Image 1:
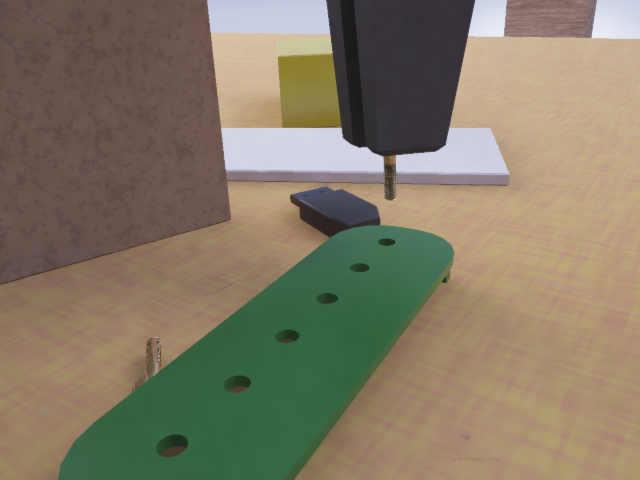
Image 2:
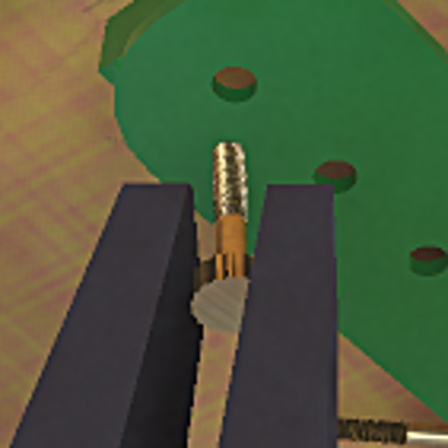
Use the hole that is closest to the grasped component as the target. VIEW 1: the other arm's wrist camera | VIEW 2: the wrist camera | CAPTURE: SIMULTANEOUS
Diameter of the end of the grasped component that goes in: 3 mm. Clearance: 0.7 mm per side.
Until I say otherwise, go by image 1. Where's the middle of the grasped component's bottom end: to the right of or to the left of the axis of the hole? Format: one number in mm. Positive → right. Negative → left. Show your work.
Tip at [390, 198], hole at [386, 242]
Gap along the axis ≈ 11.3 mm
Pushed straight in, it lands at [390, 241]
Its miss has a component of 3.5 px right
Scale that way ≈ 4.08 px/mm
Offset = 3.5 / 4.08 = 0.9 mm
Answer: 0.9
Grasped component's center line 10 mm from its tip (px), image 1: [389, 159]
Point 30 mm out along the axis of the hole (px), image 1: [387, 120]
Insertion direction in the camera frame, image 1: [0.04, 0.91, 0.41]
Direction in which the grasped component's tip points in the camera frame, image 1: [0.08, 0.87, 0.48]
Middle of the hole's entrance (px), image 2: [234, 84]
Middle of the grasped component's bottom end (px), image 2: [228, 152]
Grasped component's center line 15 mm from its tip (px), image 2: [232, 274]
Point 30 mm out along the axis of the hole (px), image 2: [218, 305]
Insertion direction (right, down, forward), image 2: [-0.05, -0.61, 0.79]
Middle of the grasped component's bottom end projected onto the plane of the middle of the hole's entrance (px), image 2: [234, 76]
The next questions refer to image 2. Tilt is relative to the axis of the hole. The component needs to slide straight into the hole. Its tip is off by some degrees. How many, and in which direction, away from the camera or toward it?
4 degrees, toward the camera.
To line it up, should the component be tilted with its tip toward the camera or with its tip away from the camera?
Tilt it 4° with its tip away from the camera.
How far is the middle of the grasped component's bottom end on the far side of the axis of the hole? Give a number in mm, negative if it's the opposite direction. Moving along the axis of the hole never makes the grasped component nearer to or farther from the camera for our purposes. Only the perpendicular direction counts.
-1.0
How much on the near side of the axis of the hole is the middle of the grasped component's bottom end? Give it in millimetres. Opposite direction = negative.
1.0
